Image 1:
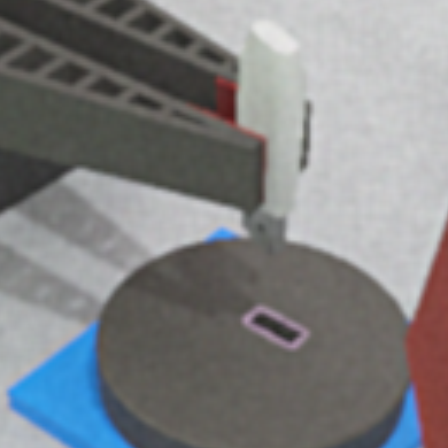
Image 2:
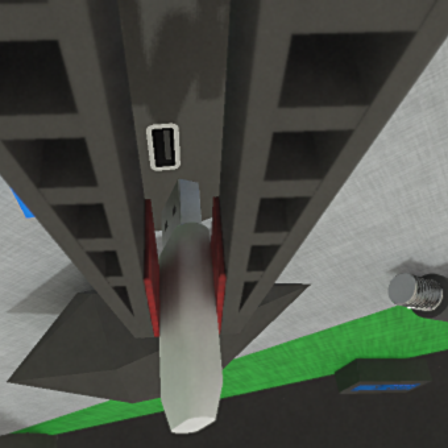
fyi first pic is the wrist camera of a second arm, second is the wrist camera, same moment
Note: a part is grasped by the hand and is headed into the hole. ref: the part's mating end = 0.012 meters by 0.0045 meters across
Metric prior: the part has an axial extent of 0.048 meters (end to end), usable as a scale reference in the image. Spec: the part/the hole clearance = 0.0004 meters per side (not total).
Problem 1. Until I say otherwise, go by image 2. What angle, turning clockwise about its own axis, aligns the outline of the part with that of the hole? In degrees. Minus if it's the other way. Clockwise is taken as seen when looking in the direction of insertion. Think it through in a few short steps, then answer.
Across its leading end, its midline runs from [169, 196] to [189, 199]
Matched to the hole, that would run from [168, 198] to [189, 197]
So it's rolled about 21° clockwise
=> -21

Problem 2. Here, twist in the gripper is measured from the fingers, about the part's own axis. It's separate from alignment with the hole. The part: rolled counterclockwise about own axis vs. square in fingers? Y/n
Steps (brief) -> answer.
Across its leading end, its midline runs from [169, 196] to [189, 199]
Square in the fingers, that would run from [168, 198] to [189, 197]
So it's rolled about 21° clockwise
=> no

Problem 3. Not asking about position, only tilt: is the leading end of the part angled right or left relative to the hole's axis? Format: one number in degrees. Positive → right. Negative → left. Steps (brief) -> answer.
Leading end at [179, 198]
30 mm back along its center line: [186, 327]
If it were straight, that would be at [194, 326]
The difference has a component of 7.8 px left
At about 5.4 px/mm, that's 7.8 / 5.4 = 1.4 mm
Its rear end leans asin(1.4 / 30) = 3° that way, so its leading end points right
=> +3

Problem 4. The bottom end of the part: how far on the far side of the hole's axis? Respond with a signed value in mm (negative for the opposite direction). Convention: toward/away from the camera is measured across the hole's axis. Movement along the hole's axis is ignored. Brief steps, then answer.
Image 2: leading end at [179, 198], hole at [164, 148]
Image 1: leading end at [262, 237], hole at [275, 327]
Let g be the gap along the axis, d the offset away from image 2's camera, and s the offset to the right in image 2
s ≈ 2.1 mm
In image 2 it looks 10.2 mm out along the axis: 0.71 g + 0.7 d - 0.01 s = 10.2
In image 1 it looks 19.5 mm out along the axis: 0.74 g - 0.34 d + 0.58 s = 19.5
Solving: g = 21.4 mm, d = -7.1 mm
=> -7.1
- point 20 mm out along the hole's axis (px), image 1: [283, 259]
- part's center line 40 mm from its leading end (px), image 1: [272, 75]
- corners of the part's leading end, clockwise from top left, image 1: [239, 226], [256, 219], [285, 249], [268, 256]
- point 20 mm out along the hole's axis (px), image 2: [171, 214]
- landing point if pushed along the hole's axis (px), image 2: [170, 124]
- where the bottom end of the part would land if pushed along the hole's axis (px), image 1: [256, 310]

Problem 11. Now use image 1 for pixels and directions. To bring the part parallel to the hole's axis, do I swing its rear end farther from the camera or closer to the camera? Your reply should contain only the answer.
farther

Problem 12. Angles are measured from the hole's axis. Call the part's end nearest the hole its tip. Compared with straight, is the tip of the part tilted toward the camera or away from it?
The tip is tilted 3° away from the camera.
